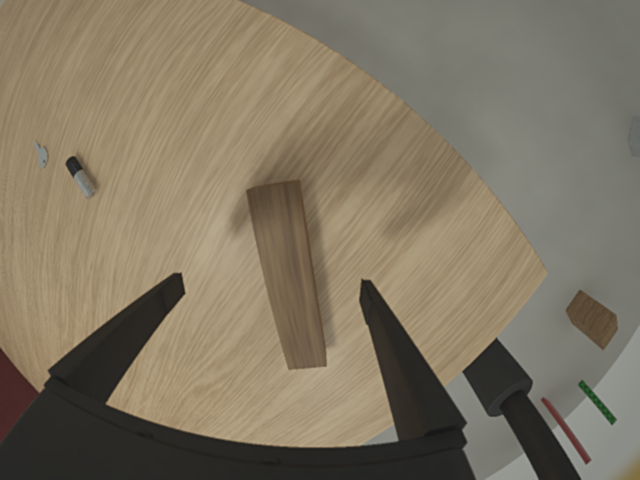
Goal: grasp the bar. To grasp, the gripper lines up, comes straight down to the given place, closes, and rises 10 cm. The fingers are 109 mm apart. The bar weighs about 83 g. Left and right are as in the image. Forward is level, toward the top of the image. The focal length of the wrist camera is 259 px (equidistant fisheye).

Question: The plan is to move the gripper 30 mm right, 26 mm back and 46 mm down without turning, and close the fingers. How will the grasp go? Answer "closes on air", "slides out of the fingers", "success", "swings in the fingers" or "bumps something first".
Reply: success
